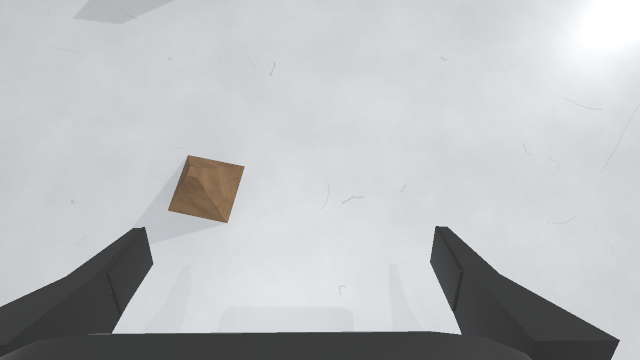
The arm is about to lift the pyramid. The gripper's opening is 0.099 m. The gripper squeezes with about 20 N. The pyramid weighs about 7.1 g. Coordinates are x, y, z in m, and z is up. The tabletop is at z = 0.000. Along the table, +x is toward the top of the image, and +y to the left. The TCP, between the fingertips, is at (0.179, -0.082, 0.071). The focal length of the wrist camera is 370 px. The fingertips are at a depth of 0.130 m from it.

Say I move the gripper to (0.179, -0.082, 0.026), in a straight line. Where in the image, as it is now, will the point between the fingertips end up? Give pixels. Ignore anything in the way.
(297, 262)

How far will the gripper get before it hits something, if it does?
All the way

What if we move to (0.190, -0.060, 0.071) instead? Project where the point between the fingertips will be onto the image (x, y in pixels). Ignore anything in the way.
(230, 214)

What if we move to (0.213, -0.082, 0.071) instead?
(294, 155)

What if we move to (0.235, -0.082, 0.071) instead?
(295, 105)

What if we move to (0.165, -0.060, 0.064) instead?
(229, 286)
